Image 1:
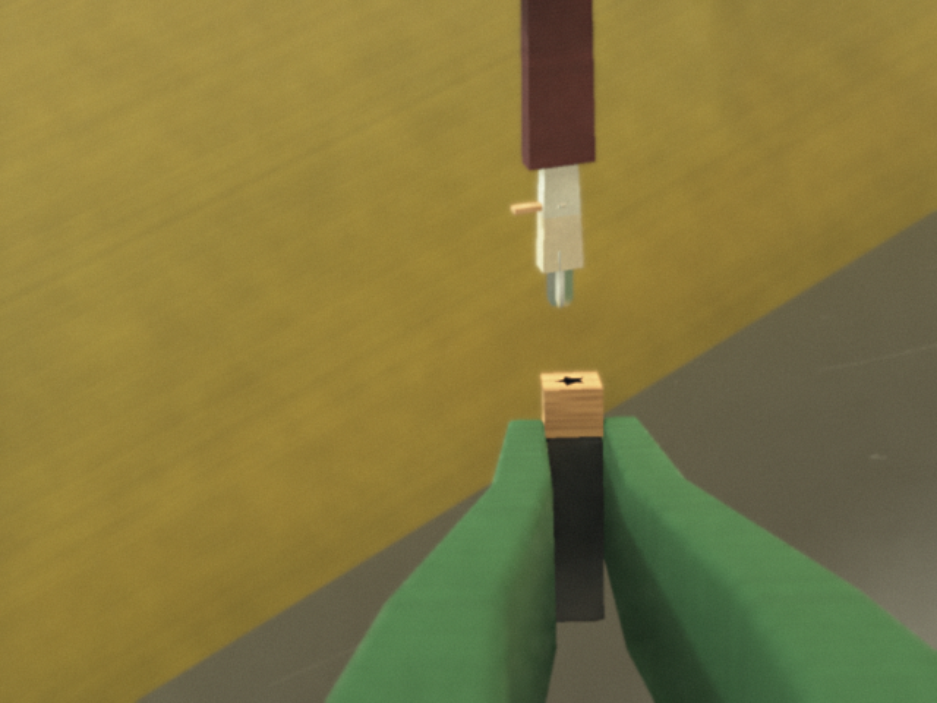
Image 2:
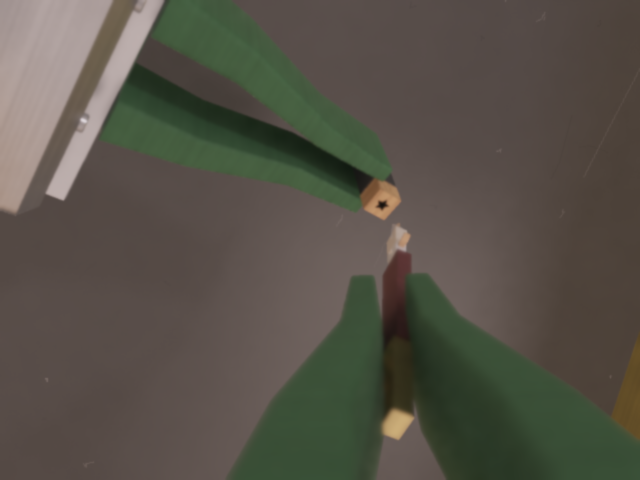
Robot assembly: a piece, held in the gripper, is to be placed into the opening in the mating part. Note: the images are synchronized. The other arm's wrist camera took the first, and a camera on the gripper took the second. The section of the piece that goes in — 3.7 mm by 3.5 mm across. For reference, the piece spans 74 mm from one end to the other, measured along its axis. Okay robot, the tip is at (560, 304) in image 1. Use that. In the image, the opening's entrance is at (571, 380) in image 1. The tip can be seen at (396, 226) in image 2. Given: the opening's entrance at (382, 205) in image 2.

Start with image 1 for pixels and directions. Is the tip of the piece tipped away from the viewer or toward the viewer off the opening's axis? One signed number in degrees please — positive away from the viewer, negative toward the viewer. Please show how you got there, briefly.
If it were straight, the piece would be seen about 77° from end-on
It's seen about 62° from end-on
Its tail end leans 77 - 62 = 15° toward the viewer, so its tip points away from the viewer
=> 15

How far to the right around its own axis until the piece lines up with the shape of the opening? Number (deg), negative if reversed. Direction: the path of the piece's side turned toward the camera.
-13

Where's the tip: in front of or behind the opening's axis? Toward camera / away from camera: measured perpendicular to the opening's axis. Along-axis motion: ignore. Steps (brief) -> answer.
Image 1: tip at (560, 304), opening at (571, 380)
Image 2: tip at (396, 226), opening at (382, 205)
Let g be the gap along the axis, d the offset away from image 1's camera, and s the offset to the right in image 1
s ≈ -1.3 mm
In image 1 it looks 11.0 mm out along the axis: 0.95 g + 0.31 d = 11.0
In image 2 it looks 2.1 mm across the axis (right is positive): 0.55 d - 0.83 s = 2.1
Solving: g = 11.0 mm, d = 1.9 mm
=> Behind

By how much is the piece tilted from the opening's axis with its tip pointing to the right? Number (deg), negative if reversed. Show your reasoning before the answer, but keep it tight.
Tip at (560, 304)
30 mm back along its center line: (557, 92)
If it were straight, that would be at (555, 85)
The difference has a component of 1.7 px to the right
At about 7.77 px/mm, that's 1.7 / 7.77 = 0.2 mm
Its tail end leans asin(0.2 / 30) = 0° that way
=> 0
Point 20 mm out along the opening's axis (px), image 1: (568, 243)
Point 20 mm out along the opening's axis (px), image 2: (395, 246)
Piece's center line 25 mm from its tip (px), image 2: (396, 273)
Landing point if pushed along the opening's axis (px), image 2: (389, 204)
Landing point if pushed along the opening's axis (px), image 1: (561, 377)

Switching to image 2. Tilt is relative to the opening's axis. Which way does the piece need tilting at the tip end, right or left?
Left

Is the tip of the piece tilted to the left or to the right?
The tip is tilted to the right.
